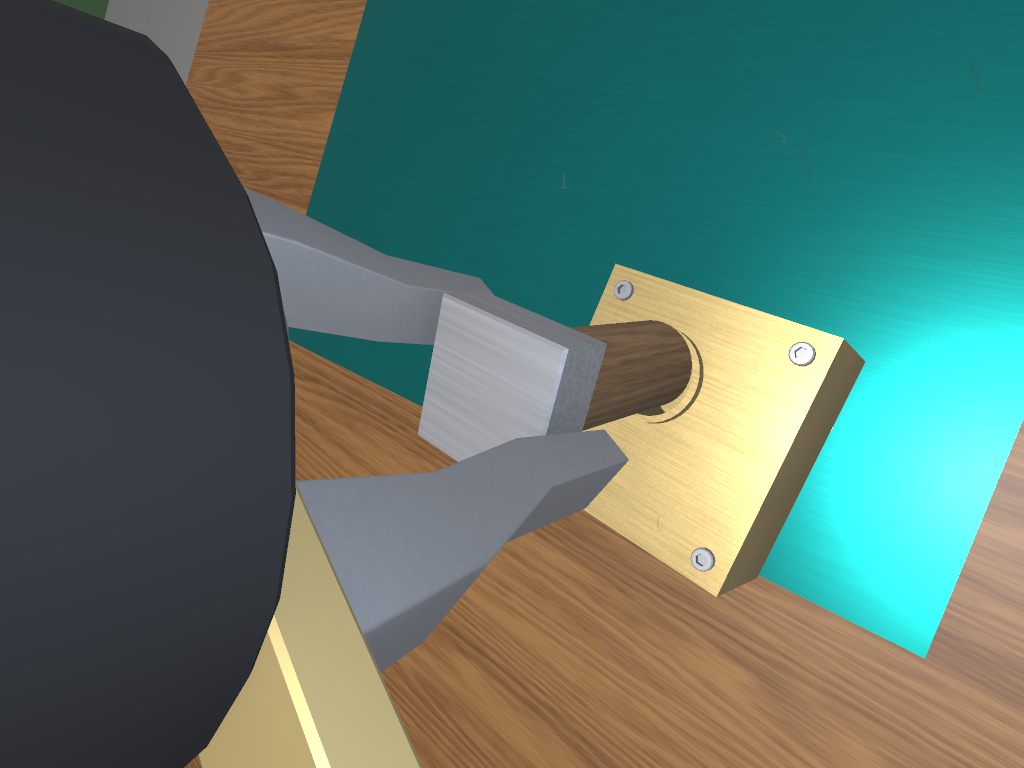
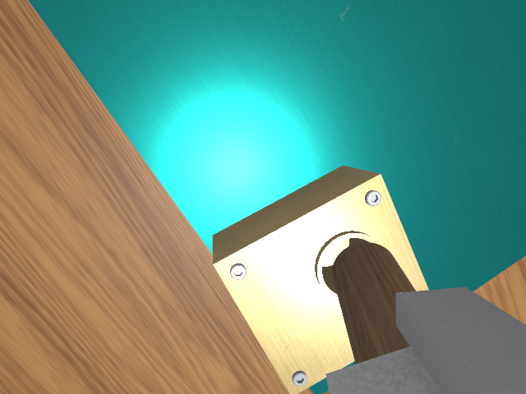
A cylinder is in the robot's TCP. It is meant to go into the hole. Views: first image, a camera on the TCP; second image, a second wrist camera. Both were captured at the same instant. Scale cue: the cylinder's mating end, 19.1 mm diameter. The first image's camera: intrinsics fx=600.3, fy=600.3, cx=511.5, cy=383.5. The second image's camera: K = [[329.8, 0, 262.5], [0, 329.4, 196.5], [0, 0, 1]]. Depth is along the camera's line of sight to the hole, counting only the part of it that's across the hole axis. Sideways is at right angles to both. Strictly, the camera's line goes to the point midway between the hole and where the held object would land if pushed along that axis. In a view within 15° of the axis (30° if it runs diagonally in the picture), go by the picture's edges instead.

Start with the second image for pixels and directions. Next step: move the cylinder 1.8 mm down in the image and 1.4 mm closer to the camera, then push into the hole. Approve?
Not yet. Tilt the cylinder's rear end 14° up in the image and 3° farther from the camera, pivoting on its tip. Then make that move, and guide it straight in.
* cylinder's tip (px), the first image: (651, 363)
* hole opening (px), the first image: (651, 373)
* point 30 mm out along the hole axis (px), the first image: (583, 351)
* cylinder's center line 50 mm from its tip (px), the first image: (499, 394)
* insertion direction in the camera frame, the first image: [0.60, 0.12, 0.79]
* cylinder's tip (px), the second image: (364, 270)
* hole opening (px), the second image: (351, 267)
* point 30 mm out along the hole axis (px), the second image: (408, 320)
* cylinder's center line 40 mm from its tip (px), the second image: (414, 384)
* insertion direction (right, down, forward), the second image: [-0.16, -0.18, 0.97]
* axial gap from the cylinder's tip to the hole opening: 3.6 mm
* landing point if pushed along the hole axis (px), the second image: (358, 266)
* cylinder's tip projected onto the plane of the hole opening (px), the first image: (657, 365)
